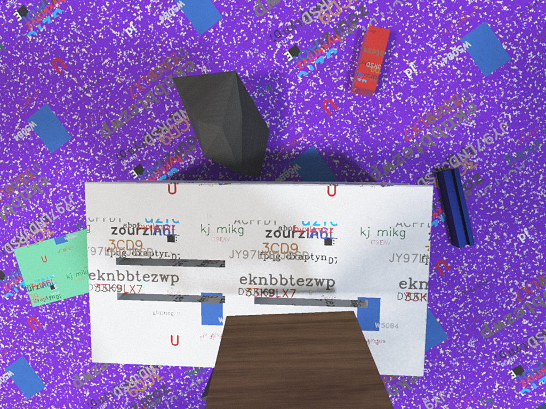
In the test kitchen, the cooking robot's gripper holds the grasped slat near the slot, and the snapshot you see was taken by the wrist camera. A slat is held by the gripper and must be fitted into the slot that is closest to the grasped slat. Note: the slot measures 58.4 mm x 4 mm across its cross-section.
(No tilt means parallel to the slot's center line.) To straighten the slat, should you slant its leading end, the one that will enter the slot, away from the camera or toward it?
away
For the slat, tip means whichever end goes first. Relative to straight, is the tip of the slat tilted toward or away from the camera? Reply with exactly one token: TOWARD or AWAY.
TOWARD
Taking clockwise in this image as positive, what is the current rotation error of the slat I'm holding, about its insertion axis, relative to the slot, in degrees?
-3°
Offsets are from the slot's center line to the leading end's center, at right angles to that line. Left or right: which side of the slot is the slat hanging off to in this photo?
left
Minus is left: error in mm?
-10.4 mm
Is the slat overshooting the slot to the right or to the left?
left
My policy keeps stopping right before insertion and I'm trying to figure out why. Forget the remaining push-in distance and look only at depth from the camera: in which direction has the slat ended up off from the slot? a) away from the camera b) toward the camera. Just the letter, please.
b
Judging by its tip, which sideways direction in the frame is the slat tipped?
Left
